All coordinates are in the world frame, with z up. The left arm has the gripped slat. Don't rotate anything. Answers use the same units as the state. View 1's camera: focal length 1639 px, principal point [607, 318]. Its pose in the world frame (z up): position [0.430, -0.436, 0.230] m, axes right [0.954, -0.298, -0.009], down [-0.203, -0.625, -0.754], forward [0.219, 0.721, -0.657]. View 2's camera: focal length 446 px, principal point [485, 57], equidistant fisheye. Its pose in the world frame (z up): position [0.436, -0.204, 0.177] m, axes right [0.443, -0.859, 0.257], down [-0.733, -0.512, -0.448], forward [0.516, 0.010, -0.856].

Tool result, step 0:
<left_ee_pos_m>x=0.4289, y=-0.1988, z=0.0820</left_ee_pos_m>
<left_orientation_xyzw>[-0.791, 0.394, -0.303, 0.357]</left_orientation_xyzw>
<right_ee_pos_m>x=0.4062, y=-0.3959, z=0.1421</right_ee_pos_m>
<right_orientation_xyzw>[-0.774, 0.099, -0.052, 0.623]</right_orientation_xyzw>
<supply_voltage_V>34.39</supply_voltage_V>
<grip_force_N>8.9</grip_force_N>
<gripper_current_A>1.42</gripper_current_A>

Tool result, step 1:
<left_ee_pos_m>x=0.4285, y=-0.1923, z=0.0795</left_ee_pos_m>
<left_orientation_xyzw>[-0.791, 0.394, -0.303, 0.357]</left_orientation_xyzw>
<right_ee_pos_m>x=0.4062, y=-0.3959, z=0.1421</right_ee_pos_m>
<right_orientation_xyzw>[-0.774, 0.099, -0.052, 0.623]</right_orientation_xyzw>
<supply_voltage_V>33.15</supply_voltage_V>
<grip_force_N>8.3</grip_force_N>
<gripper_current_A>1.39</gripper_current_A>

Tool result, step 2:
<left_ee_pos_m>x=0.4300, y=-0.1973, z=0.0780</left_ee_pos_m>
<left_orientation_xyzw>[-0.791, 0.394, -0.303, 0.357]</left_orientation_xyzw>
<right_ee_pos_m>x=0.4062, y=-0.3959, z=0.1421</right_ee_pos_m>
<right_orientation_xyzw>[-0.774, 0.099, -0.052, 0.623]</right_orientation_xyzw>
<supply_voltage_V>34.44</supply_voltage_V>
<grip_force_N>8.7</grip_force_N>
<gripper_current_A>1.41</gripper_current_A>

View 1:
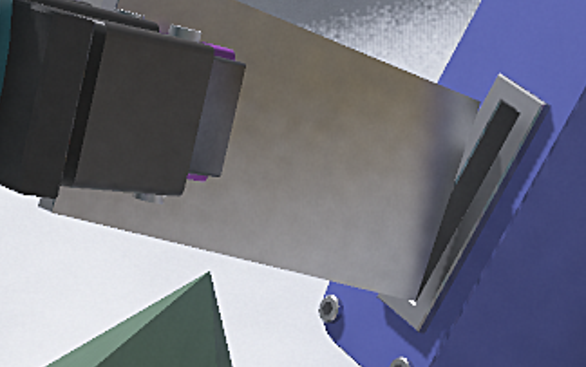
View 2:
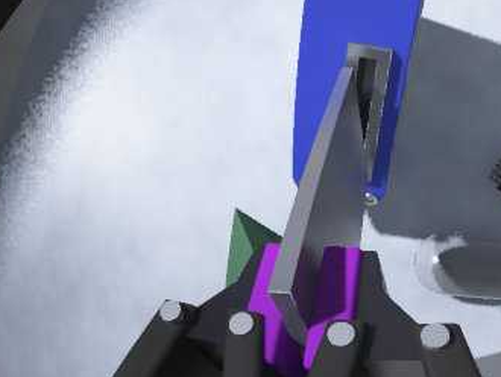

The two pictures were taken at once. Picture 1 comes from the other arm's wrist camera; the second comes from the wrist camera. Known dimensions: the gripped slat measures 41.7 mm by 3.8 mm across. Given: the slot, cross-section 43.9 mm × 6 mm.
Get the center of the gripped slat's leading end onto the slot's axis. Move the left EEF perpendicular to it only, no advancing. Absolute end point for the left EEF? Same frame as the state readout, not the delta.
x=0.4307, y=-0.1978, z=0.0785

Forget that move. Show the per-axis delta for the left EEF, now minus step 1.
x=0.0015, y=-0.0050, z=-0.0015
